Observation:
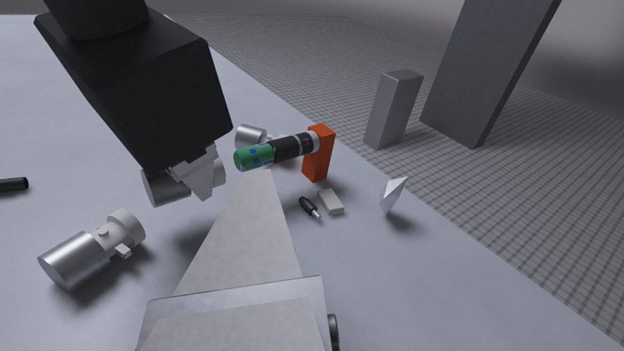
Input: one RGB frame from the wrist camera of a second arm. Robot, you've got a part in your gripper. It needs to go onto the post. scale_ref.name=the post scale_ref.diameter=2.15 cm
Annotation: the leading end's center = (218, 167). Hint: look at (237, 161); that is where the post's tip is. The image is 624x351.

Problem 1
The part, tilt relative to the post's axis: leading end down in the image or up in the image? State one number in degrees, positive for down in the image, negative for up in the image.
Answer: -1
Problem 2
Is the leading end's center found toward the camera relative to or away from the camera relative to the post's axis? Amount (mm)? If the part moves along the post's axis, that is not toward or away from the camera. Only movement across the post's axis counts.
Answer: Can't tell exactly from this view: somewhere between 2 mm toward and 9 mm away. A closer look or another angle would help.
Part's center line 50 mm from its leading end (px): (159, 185)
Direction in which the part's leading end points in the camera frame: [0.79, -0.30, 0.54]
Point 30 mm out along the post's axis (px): (205, 170)
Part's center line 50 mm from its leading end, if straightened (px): (158, 184)
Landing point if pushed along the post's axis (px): (237, 162)
